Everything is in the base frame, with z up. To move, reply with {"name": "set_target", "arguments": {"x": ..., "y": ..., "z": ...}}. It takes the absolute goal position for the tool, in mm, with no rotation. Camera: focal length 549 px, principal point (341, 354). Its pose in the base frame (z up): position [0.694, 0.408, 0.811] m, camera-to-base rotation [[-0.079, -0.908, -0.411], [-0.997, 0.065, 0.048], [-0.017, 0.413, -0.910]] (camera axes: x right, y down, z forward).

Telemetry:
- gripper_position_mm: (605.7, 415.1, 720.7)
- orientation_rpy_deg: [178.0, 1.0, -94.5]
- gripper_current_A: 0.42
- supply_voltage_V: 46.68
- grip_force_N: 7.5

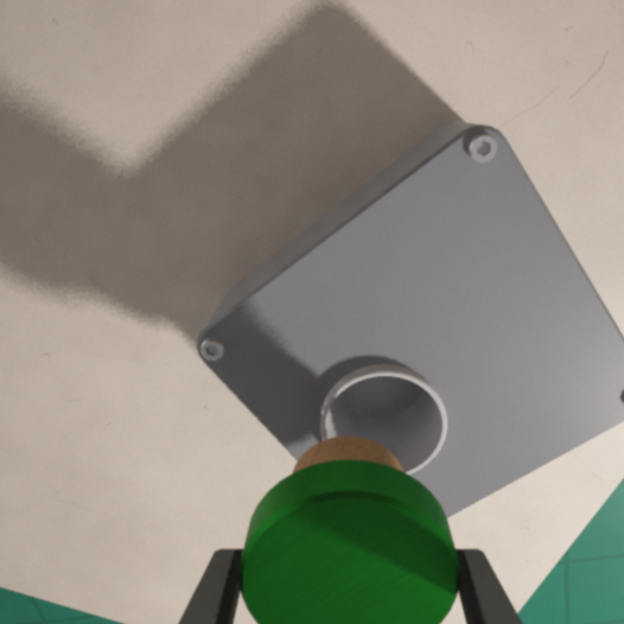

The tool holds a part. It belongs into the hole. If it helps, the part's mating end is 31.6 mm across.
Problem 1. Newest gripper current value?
0.42 A

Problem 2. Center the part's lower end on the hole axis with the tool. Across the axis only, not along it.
{"name": "set_target", "arguments": {"x": 612.7, "y": 404.9, "z": 720.7}}
